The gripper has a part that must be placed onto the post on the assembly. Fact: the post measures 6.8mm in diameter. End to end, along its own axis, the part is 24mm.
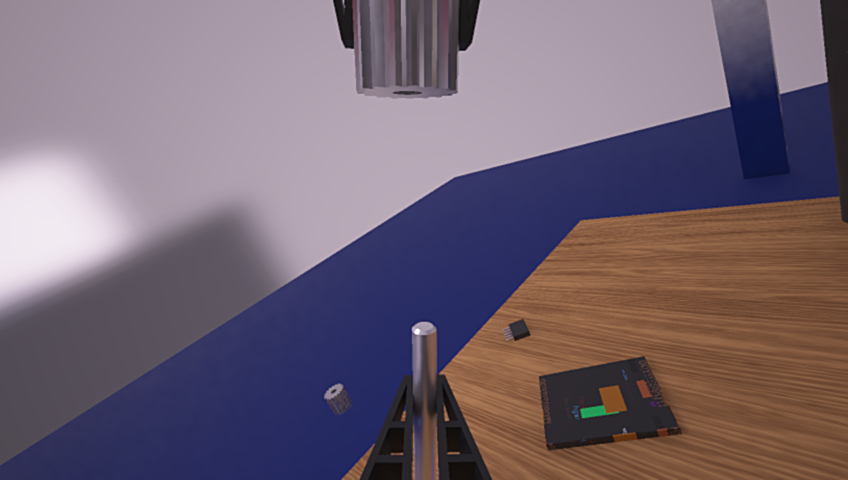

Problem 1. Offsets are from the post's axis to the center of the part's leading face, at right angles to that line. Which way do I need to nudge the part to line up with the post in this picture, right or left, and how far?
Right, 3.5 mm
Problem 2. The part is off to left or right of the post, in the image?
Left
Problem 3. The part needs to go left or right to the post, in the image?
Right
